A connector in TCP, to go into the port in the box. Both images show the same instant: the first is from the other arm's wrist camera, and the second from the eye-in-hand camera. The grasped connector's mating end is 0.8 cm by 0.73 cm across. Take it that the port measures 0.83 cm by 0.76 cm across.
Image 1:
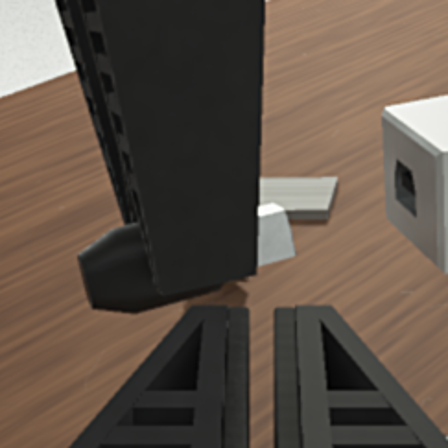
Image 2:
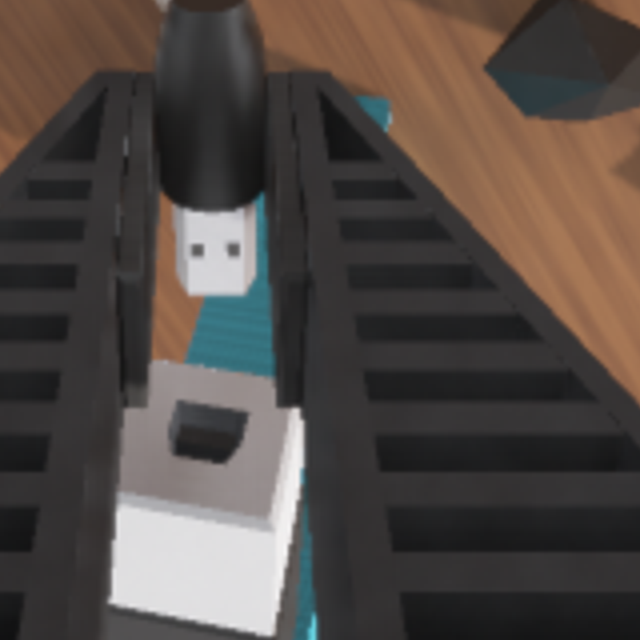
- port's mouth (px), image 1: (405, 186)
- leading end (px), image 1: (284, 228)
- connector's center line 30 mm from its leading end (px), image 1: (97, 278)
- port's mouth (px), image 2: (205, 432)
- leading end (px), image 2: (216, 272)
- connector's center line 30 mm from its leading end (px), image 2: (209, 10)
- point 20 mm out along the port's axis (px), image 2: (205, 293)
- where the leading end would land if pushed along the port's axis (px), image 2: (216, 412)
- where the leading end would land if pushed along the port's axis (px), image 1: (404, 202)

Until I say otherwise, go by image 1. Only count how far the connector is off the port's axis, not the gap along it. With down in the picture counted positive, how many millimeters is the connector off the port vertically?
2 mm

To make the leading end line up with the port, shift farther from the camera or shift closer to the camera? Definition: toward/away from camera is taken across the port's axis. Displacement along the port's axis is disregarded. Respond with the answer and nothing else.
closer

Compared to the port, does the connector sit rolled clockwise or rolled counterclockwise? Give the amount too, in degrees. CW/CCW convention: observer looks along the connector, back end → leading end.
counterclockwise, 12°

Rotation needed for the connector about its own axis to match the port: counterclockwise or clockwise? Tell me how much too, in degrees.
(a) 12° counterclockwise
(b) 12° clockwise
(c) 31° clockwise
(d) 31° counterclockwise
b
